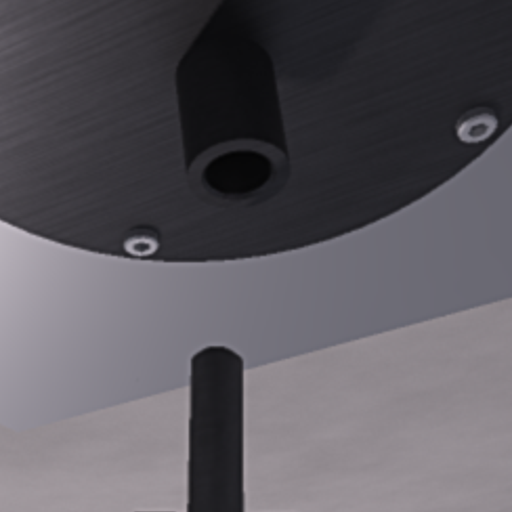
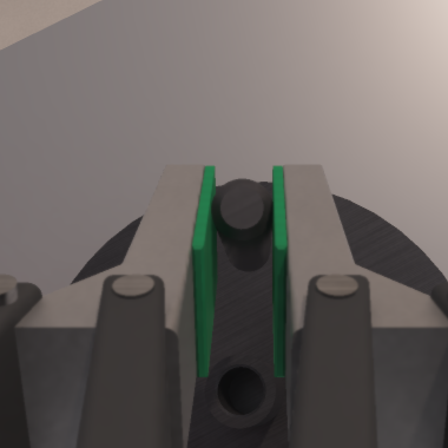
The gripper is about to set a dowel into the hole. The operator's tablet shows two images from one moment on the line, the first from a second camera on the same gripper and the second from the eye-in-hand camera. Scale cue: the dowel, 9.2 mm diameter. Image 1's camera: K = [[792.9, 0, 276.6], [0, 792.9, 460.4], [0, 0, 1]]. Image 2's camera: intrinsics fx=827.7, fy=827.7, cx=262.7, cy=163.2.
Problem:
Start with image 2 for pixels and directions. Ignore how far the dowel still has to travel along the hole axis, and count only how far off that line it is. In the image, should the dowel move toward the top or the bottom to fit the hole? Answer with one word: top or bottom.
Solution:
bottom
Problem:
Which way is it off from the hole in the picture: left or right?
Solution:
Right
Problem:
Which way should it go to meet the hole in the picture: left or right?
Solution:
Left
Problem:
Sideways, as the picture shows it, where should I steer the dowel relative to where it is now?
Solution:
Further left
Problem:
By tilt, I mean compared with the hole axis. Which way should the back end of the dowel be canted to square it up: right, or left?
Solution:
It should be canted left.
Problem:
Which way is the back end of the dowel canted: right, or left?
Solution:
It's canted right.
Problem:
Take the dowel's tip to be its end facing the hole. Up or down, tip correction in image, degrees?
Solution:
Down 4°
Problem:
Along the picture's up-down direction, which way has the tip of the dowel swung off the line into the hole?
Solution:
Upward
